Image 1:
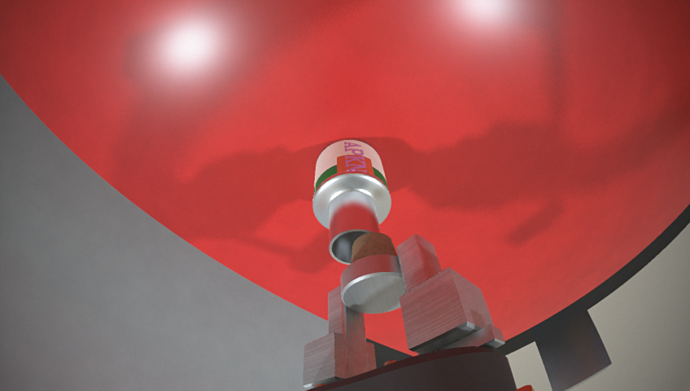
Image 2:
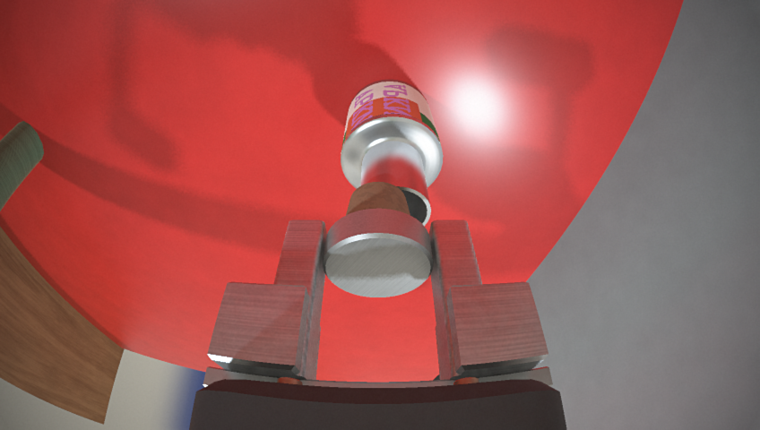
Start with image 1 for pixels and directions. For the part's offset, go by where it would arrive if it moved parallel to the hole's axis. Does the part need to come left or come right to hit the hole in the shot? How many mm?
Left, 8.9 mm
